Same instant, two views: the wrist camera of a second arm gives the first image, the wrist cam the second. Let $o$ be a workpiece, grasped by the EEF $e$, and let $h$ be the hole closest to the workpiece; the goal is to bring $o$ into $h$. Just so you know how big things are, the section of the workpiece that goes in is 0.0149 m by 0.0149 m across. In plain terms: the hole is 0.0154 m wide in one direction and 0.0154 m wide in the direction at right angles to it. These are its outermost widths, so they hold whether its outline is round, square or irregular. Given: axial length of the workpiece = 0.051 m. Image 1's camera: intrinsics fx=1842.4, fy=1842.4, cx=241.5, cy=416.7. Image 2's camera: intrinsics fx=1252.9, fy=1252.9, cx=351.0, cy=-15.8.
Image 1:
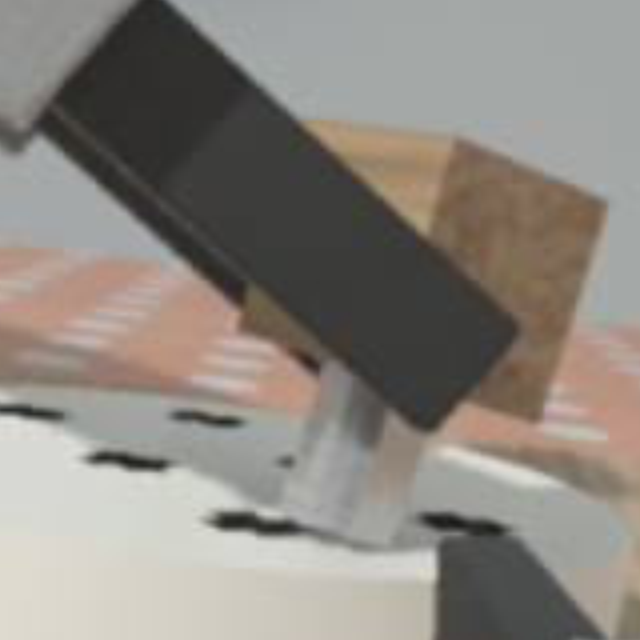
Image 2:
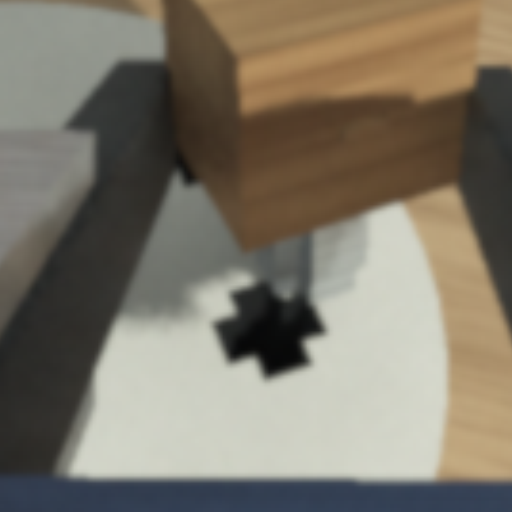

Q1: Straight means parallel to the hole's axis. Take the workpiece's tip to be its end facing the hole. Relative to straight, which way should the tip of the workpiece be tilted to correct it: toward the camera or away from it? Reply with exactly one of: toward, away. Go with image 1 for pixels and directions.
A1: away

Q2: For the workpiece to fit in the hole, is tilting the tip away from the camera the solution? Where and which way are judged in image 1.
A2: Yes

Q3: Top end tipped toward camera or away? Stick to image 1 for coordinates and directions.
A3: away

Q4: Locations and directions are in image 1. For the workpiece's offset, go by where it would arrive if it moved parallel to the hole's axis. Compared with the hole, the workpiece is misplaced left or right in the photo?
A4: Right

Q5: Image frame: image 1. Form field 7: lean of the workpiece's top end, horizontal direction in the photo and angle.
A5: Right, 10°

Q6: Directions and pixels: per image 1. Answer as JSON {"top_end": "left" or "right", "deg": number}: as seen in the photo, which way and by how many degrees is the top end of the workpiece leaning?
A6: {"top_end": "right", "deg": 10}

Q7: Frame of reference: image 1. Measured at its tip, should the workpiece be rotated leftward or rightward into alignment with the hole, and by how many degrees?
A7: Rightward, 10°

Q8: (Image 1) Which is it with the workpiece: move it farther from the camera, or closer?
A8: Move it farther from the camera, 4 mm.

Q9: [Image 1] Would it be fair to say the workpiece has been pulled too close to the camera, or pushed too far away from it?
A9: pulled
